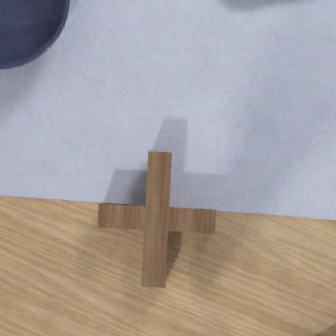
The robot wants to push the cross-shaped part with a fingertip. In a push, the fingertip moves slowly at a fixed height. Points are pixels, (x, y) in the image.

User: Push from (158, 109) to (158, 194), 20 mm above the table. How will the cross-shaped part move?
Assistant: It slides along with almost no turn.
